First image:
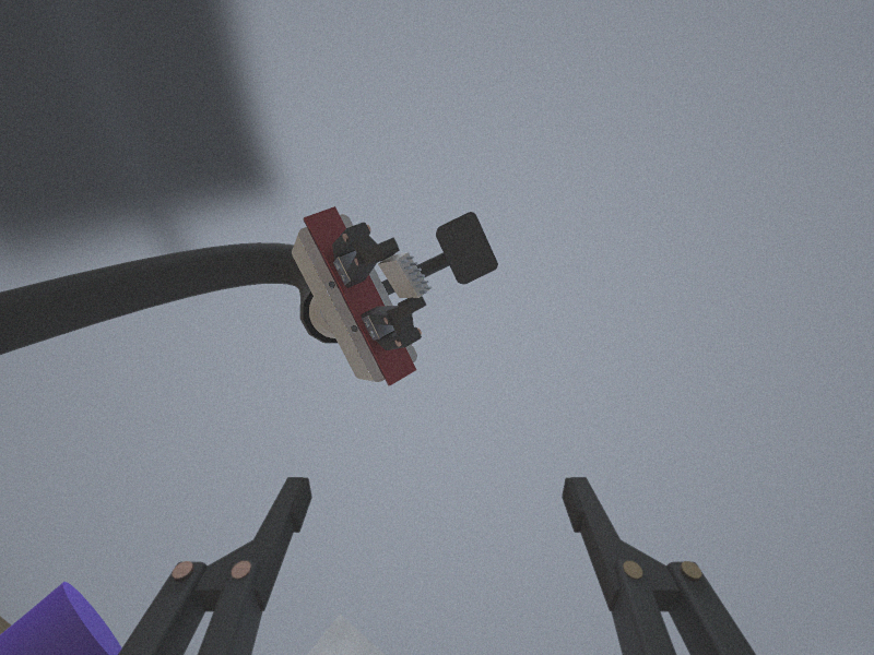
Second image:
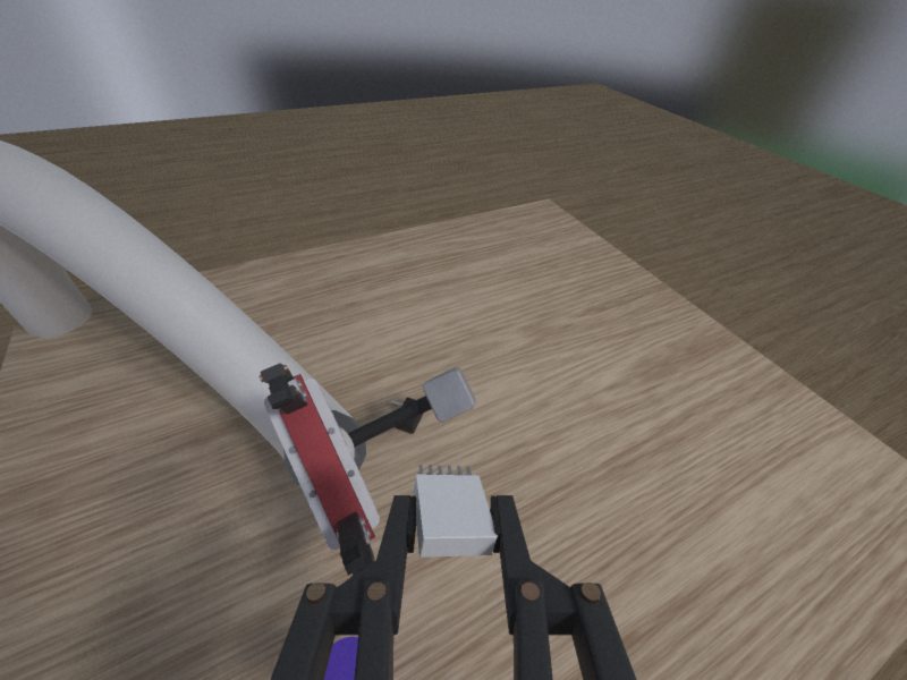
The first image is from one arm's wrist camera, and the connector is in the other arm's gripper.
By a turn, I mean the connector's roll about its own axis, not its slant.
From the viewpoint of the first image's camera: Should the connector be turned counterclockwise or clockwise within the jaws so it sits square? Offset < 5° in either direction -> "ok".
Clockwise

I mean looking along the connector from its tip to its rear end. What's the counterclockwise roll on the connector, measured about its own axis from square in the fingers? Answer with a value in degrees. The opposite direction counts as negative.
10

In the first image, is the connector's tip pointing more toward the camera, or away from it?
Toward
